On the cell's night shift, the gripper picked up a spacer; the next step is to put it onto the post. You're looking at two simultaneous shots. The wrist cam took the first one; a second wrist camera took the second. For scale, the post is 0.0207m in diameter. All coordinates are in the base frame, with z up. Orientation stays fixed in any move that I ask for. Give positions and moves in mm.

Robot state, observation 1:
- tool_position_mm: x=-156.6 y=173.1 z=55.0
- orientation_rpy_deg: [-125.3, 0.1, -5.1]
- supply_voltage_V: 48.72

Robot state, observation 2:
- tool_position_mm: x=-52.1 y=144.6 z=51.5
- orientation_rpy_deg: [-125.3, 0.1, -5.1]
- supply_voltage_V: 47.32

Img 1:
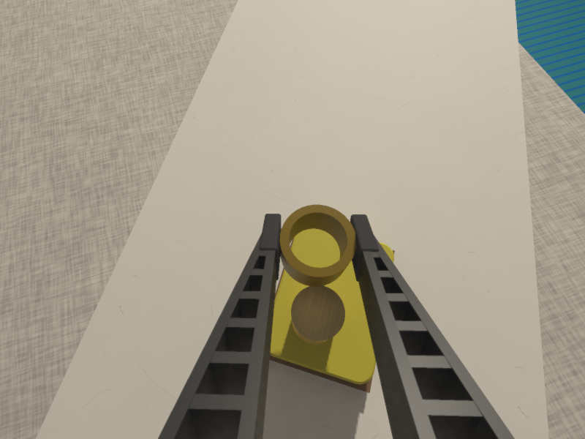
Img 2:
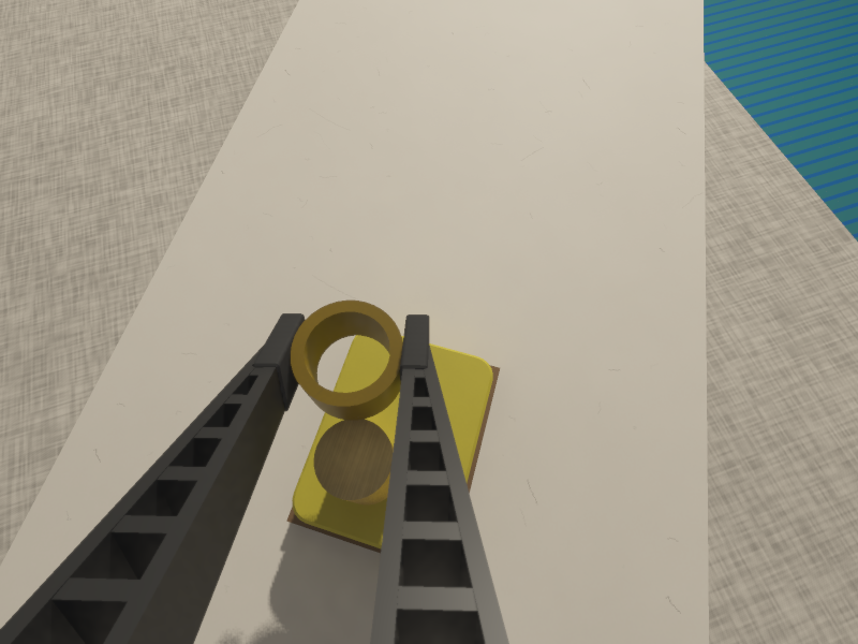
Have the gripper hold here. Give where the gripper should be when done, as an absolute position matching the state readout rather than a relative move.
x=-52.1 y=144.6 z=51.5
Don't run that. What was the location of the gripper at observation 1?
x=-156.6 y=173.1 z=55.0
